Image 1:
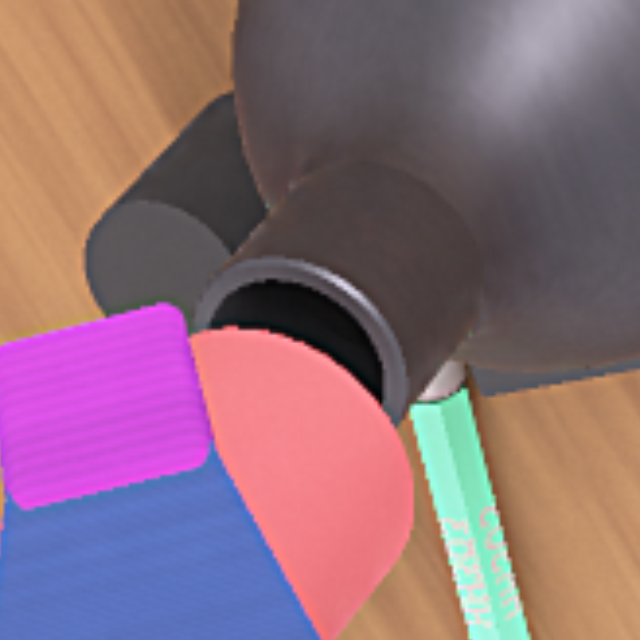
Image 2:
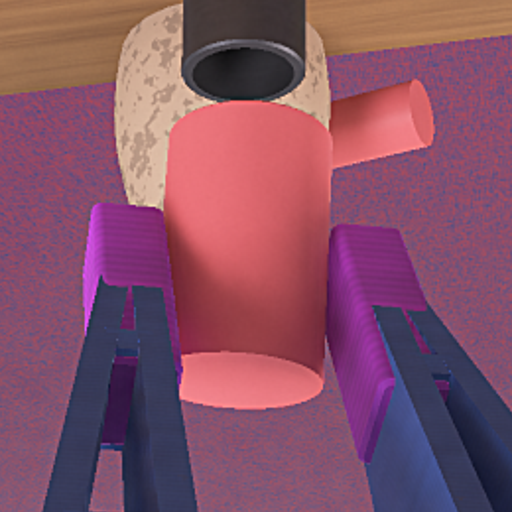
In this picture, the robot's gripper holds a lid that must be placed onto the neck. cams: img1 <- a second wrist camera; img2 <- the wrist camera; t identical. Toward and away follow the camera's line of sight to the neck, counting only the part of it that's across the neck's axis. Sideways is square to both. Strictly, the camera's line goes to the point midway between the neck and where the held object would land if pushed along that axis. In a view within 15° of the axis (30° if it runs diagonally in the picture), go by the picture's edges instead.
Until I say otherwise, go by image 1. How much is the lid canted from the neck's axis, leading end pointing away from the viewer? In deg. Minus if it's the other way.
2
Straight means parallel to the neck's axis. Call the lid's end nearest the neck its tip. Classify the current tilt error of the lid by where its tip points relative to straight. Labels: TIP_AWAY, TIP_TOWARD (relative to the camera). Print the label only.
TIP_AWAY
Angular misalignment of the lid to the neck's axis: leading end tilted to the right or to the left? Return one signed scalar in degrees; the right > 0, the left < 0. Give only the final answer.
2
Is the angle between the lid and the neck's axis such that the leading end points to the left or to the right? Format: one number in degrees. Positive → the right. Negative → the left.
2
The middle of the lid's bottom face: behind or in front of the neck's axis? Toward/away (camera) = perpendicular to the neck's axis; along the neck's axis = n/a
In front
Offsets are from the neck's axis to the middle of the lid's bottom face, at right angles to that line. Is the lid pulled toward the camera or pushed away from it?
pulled
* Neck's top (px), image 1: x=294, y=365
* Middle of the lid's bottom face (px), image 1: x=270, y=466
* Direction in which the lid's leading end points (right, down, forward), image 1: [0.54, -0.59, 0.60]
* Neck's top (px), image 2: x=243, y=75
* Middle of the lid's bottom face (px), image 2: x=250, y=140
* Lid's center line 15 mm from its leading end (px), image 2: x=243, y=261
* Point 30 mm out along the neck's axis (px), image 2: x=240, y=310
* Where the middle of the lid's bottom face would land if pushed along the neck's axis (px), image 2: x=251, y=60
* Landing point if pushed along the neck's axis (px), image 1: x=345, y=372
